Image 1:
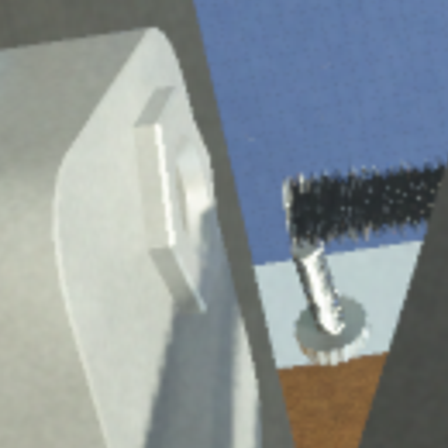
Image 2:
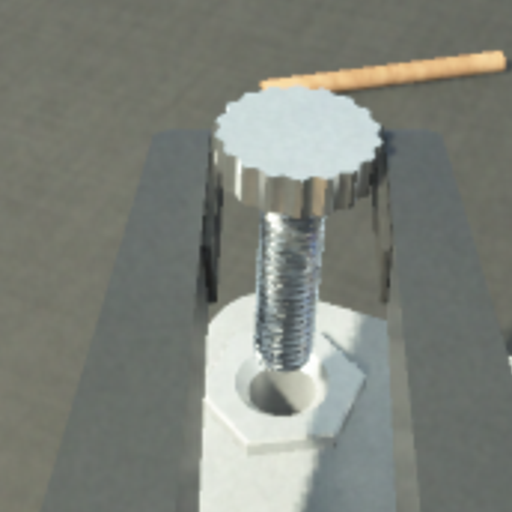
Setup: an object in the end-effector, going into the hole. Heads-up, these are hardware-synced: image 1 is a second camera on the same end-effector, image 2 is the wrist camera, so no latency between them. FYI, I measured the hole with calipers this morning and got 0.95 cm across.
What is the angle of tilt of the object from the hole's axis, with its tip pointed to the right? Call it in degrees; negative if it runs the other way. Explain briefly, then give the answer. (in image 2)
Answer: Tip at [282, 352]
30 mm back along its center line: [296, 167]
If it were straight, that would be at [281, 171]
The difference has a component of 15.0 px to the right
At about 8.54 px/mm, that's 15.0 / 8.54 = 1.8 mm
Its tail end leans asin(1.8 / 30) = 3° that way, so its tip points to the left
=> -3
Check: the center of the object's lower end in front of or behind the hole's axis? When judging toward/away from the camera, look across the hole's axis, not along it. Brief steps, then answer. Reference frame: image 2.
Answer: Image 2: tip at [282, 352], hole at [282, 381]
Image 1: tip at [289, 213], hole at [193, 197]
Let g be the gap along the axis, d the offset away from image 2's camera, and s the offset to the right in image 2
s ≈ 0.1 mm
In image 2 it looks 3.7 mm out along the axis: 0.68 g + 0.73 d = 3.7
In image 1 it looks 9.1 mm out along the axis: 0.97 g + 0.16 d + 0.16 s = 9.1
Solving: g = 10.1 mm, d = -4.3 mm
=> in front
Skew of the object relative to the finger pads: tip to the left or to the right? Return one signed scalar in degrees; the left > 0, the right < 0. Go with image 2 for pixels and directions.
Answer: +3
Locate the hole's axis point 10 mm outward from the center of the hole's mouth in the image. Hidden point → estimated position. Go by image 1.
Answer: [289, 182]
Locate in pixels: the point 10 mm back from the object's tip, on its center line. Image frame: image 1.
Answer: [388, 200]
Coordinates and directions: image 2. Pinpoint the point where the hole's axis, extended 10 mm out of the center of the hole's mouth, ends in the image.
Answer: [281, 329]
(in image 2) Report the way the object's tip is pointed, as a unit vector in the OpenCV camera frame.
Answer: [-0.06, 0.80, 0.60]
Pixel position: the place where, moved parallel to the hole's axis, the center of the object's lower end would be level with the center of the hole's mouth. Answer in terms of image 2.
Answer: [283, 404]
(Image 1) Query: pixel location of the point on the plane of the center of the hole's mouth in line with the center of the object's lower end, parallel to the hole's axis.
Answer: [191, 228]
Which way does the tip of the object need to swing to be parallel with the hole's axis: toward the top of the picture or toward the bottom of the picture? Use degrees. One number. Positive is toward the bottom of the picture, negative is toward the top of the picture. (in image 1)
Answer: +1
